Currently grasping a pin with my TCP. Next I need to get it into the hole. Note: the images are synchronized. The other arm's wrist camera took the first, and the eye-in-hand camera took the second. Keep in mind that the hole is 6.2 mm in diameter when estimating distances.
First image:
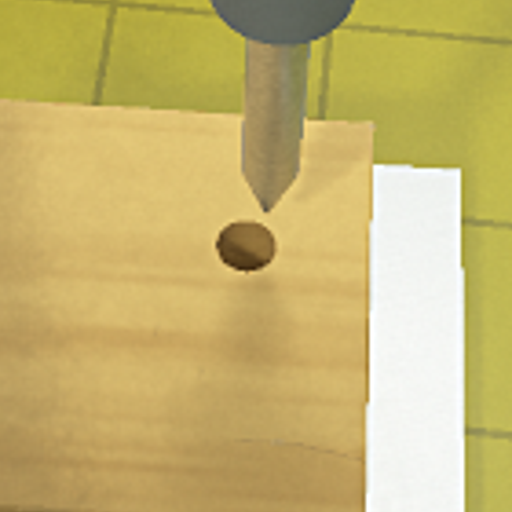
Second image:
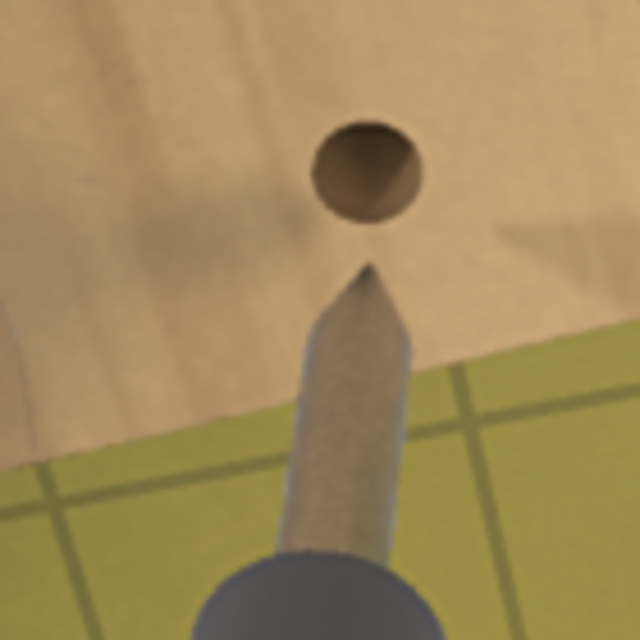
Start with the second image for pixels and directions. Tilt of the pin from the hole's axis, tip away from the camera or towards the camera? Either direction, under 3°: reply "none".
none
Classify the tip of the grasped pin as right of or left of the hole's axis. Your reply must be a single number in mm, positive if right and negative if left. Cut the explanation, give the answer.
0.1
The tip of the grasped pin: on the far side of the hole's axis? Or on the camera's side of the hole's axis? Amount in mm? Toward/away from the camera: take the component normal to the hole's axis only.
far side, 1.8 mm
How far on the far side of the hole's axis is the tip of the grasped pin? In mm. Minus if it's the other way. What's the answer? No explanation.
1.8
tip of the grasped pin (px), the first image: [267, 209]
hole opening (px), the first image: [246, 245]
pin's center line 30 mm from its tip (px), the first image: [278, 33]
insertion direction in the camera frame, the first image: [-0.02, 0.55, 0.84]
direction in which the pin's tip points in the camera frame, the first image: [0.00, 0.50, 0.87]
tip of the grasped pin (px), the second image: [369, 270]
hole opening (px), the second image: [367, 173]
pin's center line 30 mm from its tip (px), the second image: [329, 578]
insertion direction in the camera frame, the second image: [0.01, -0.68, 0.73]
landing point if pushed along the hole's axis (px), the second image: [369, 203]
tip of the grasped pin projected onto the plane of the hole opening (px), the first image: [263, 250]
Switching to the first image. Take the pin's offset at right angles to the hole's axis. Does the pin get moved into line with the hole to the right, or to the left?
left
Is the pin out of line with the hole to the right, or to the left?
right
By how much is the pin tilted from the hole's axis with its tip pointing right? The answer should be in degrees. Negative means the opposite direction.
1
